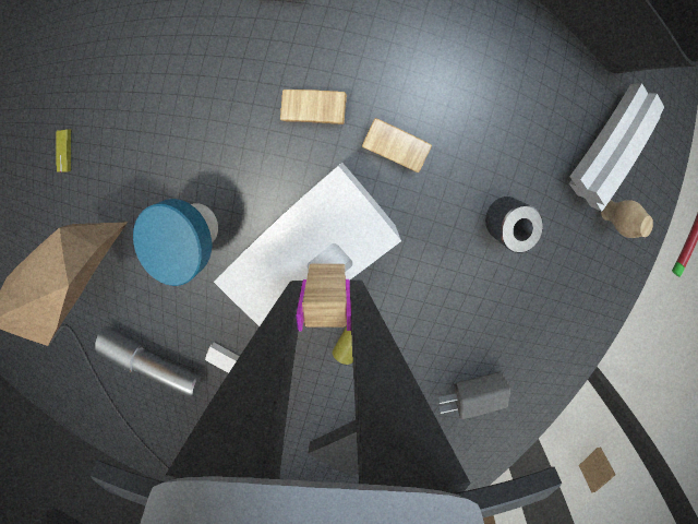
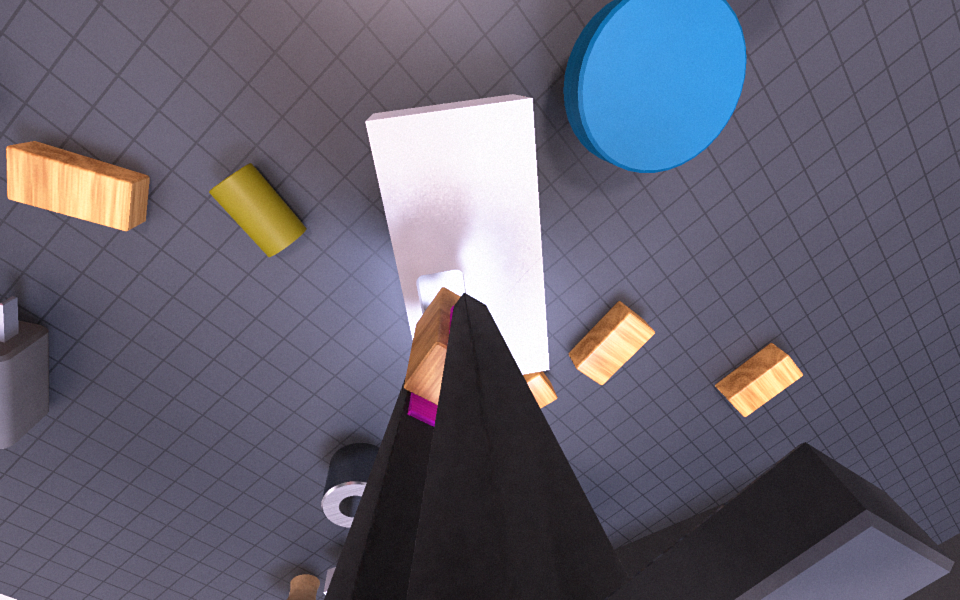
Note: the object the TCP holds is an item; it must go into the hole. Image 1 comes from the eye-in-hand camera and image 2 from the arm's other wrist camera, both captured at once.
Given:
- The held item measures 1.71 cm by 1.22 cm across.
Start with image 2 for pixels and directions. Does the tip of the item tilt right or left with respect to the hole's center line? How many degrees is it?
right, 6 degrees
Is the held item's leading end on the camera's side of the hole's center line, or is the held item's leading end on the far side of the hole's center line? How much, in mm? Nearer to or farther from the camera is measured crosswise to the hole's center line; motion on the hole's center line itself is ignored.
camera's side, 0.3 mm
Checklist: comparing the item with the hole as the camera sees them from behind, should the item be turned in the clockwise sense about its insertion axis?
No
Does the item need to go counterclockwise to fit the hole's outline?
Yes
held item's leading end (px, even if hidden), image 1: (327, 274)
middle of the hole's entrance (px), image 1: (329, 264)
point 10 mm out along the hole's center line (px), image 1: (327, 272)
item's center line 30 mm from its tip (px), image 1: (325, 310)
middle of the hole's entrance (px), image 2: (443, 300)
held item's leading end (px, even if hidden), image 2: (444, 314)
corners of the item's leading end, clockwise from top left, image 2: (443, 287), (473, 304), (446, 340), (417, 324)
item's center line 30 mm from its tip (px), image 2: (440, 369)
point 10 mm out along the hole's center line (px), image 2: (445, 314)
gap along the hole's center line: 11.0 mm
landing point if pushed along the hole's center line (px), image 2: (442, 299)
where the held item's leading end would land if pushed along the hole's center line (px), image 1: (329, 265)
